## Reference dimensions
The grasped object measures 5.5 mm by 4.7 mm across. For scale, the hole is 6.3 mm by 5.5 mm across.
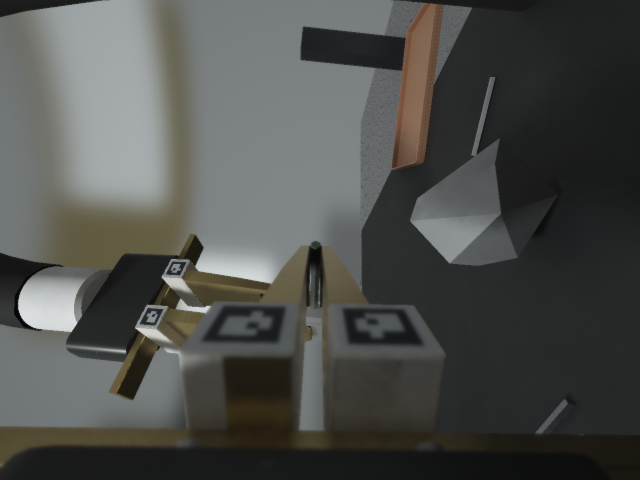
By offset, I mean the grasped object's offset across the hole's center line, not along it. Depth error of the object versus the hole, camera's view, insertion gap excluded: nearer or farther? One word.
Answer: nearer
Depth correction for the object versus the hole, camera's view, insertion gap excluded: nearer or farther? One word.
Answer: farther
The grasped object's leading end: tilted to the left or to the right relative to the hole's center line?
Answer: Left
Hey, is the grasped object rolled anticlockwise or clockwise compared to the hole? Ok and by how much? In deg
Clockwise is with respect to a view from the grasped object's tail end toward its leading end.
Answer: Unclear from this view: probably between 7° clockwise and 26° anticlockwise. A closer look or another angle would help.
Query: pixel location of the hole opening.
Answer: (315, 305)
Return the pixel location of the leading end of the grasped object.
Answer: (314, 306)
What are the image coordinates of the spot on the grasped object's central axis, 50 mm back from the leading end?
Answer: (315, 262)
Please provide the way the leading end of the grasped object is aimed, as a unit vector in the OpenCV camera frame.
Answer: [-0.02, 0.63, 0.78]
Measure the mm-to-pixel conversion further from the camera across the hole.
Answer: 1.3
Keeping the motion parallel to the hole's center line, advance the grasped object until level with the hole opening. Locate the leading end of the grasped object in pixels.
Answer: (314, 311)
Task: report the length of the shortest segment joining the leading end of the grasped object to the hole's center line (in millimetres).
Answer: 4.5 mm
